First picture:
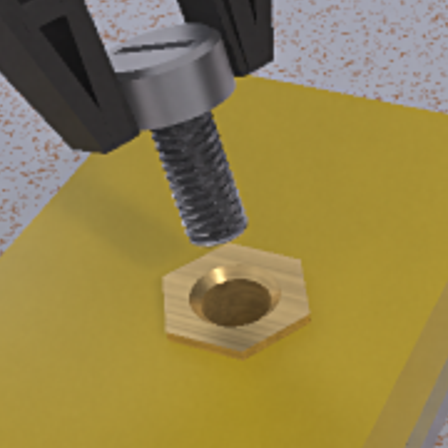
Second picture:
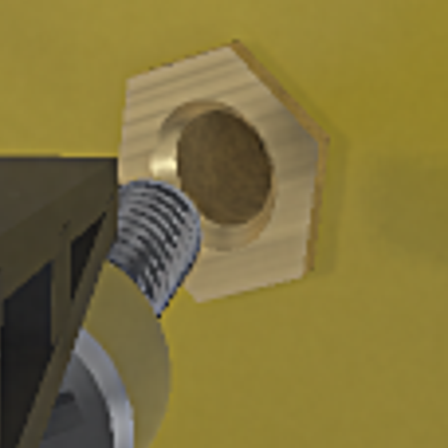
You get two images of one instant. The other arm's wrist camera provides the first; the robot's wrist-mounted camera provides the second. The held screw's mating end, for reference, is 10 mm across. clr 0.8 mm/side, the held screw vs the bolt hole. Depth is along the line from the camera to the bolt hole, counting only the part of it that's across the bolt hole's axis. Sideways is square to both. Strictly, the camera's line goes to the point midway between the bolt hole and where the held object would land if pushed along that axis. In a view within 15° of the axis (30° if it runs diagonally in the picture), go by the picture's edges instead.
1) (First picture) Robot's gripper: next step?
Tilt the held screw's rear end 10° right and 15° towards the camera, pivoting on its tip. Move the held screw 1.1 mm right and 1.5 mm towards the camera. Then guide it straight in.

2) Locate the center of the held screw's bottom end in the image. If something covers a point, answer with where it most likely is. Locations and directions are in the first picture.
(219, 232)

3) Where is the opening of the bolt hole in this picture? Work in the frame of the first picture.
(235, 294)

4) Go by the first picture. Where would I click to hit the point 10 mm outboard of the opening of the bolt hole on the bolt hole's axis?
(228, 247)

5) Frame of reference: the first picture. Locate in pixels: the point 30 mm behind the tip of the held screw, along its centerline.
(155, 50)

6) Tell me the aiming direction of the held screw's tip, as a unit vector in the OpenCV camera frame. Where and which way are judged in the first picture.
[0.24, 0.81, 0.54]

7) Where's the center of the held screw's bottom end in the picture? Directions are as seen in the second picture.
(152, 229)

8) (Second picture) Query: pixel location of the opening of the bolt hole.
(212, 174)

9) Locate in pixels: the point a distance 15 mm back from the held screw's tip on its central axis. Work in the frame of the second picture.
(85, 317)

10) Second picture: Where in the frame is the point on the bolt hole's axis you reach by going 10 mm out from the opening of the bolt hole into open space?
(149, 216)

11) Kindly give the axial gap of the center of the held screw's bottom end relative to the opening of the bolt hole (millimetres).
12.0 mm

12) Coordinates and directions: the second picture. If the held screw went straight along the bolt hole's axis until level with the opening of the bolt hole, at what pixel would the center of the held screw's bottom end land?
(228, 178)

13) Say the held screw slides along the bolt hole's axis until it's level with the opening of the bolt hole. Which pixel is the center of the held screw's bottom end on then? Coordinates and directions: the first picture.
(227, 289)
